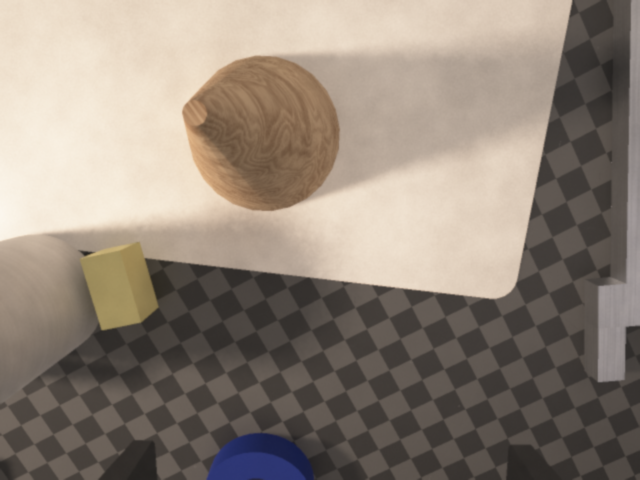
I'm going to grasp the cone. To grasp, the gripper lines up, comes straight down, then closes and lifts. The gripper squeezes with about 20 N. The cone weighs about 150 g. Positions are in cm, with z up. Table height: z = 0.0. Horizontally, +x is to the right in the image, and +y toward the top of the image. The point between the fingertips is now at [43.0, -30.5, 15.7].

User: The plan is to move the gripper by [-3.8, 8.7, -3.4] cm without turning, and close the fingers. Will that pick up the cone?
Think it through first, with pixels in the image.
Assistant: Open fingertips: [49, 111] and [345, 109]
Their height above the table: 12.3 cm
Way in: clear.
The fingers overlap it by 0.7 cm from their tips.
Width at the pads: 1.0 cm
Once gripped, the pads press on it about 15° from head-on.
Weight: about 150 g
Center of mass: [253, 132], 0.0 cm horizontally from the middle of where it's gripped
The pads can hold that.
Answer: Yes
